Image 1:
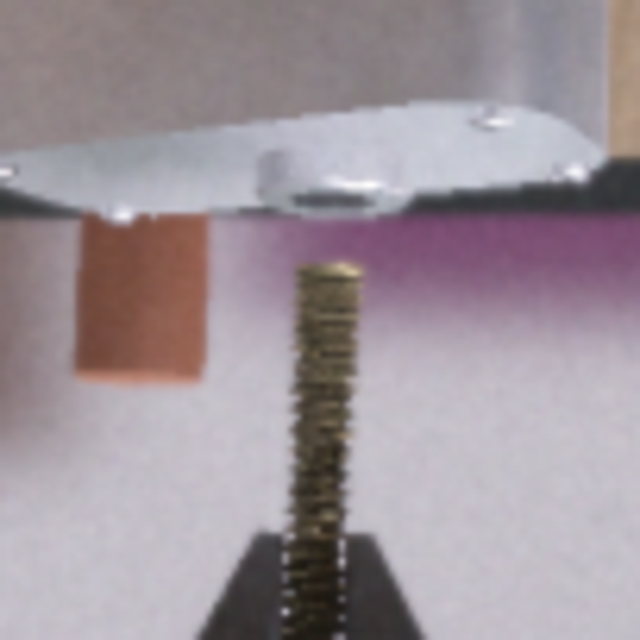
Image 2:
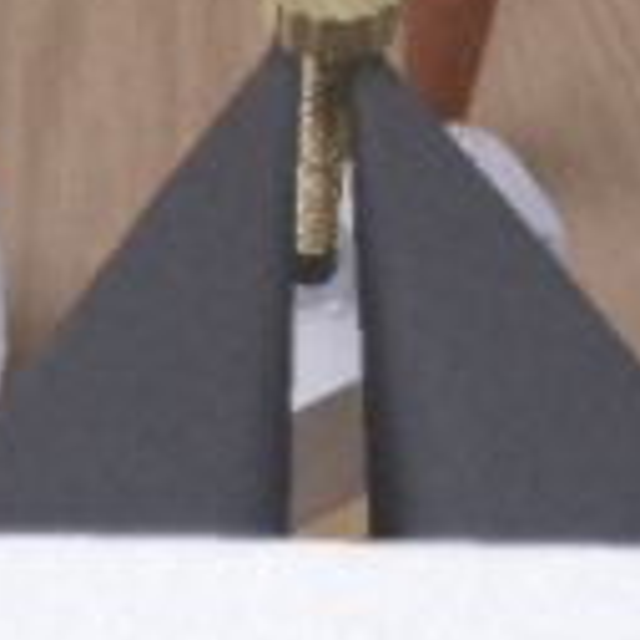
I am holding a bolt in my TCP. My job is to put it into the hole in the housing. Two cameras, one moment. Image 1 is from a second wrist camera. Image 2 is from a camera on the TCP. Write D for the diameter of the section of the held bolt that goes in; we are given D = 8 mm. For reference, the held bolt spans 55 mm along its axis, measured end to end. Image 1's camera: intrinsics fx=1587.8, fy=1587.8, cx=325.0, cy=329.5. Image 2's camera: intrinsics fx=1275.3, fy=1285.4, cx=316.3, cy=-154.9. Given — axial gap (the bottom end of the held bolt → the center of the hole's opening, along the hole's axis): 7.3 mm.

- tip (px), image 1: [329, 267]
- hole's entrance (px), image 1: [332, 201]
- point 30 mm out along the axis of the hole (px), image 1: [325, 478]
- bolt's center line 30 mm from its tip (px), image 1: [315, 547]
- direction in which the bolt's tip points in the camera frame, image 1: [0.05, -0.99, 0.11]
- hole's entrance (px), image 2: [310, 259]
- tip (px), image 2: [312, 232]
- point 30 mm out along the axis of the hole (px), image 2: [315, 138]
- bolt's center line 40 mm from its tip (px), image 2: [326, 49]
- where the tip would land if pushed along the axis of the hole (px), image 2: [311, 259]
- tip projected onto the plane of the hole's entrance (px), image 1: [331, 201]

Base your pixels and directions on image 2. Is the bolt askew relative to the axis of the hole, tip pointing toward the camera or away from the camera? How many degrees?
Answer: toward, 2 degrees
